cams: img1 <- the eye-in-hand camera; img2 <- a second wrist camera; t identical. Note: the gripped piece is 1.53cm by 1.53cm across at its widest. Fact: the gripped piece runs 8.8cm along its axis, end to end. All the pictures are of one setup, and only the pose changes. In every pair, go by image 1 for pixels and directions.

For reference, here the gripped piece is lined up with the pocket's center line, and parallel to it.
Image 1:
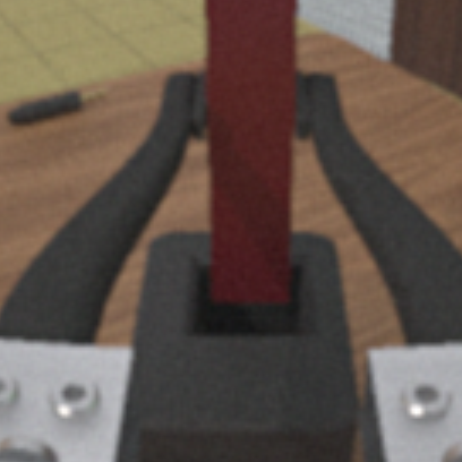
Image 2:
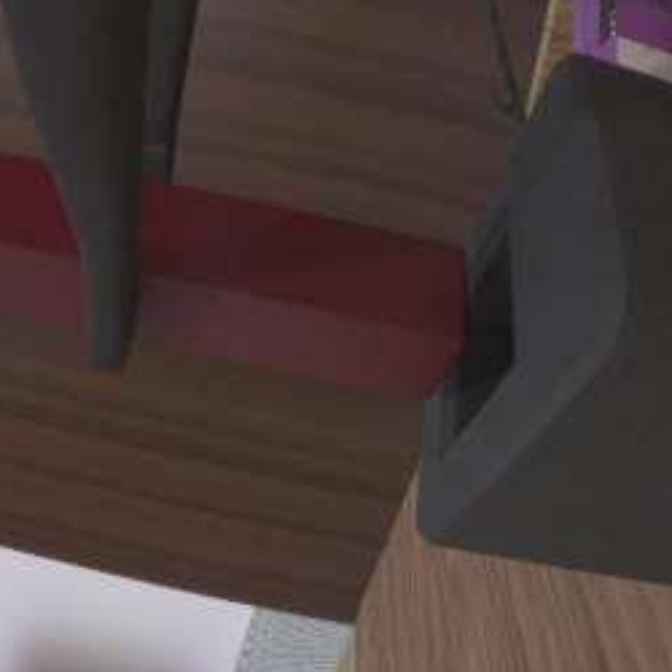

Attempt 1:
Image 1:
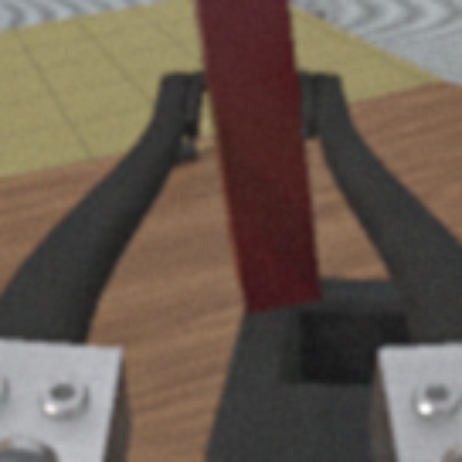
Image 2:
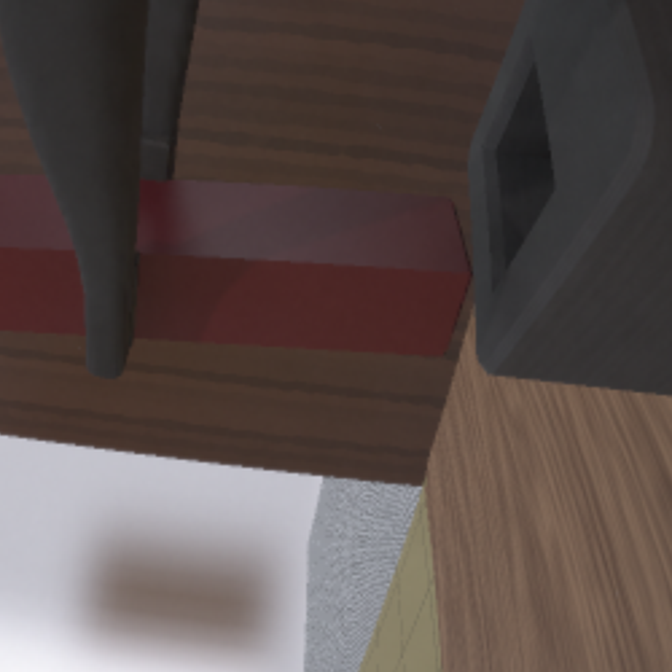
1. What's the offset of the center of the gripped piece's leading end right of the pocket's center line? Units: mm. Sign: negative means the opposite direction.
-14.4

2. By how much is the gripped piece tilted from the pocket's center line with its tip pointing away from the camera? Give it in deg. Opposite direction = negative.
-0.2

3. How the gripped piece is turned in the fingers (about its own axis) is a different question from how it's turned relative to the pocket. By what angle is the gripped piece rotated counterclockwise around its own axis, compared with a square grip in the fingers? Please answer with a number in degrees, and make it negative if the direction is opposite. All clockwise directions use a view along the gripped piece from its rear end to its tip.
9.6

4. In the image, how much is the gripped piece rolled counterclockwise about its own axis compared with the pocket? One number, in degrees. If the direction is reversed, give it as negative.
18.2

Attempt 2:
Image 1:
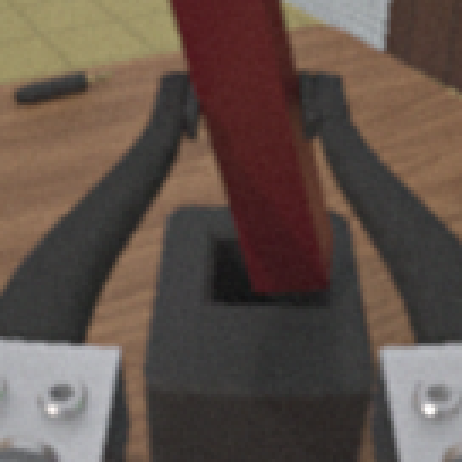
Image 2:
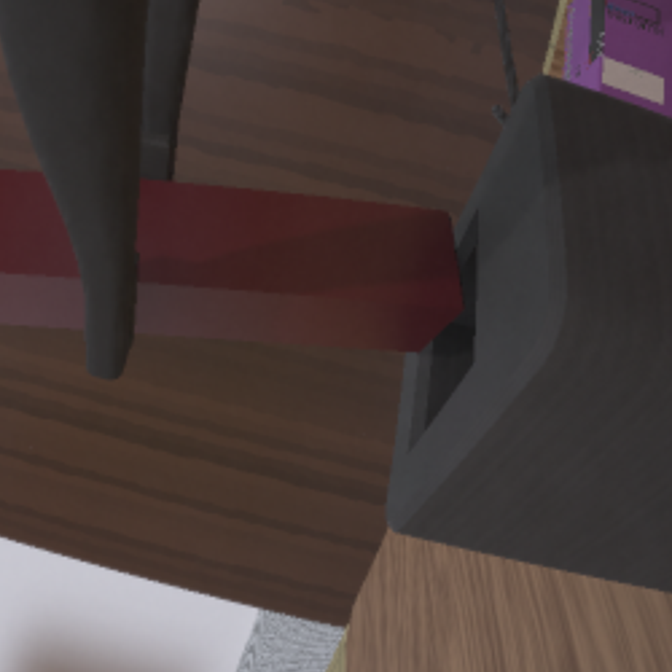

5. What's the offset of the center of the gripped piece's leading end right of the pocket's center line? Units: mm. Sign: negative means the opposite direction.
6.1

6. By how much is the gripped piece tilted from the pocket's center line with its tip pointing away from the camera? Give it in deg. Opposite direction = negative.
5.4

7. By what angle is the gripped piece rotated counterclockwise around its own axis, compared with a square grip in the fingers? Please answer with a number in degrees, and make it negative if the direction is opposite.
-8.1

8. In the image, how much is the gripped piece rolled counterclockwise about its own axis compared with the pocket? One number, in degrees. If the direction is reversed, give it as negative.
-8.5
